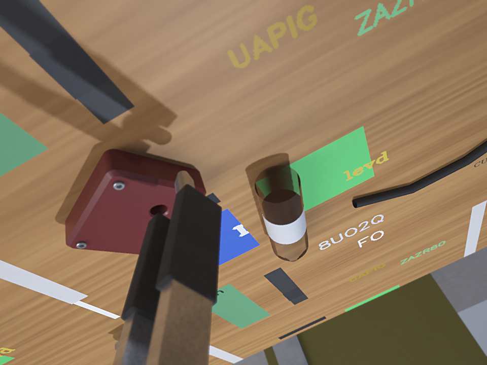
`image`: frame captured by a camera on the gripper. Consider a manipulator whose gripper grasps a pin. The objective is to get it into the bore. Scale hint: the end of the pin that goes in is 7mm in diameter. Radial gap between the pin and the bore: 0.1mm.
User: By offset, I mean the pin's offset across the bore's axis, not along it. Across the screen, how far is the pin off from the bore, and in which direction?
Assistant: 12 mm to the right

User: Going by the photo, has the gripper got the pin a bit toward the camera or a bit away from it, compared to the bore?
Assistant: A bit toward the camera, 21 mm.

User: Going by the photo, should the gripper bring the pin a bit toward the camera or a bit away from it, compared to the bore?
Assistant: A bit away from the camera, 21 mm.

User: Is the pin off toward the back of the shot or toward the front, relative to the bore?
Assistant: Toward the front
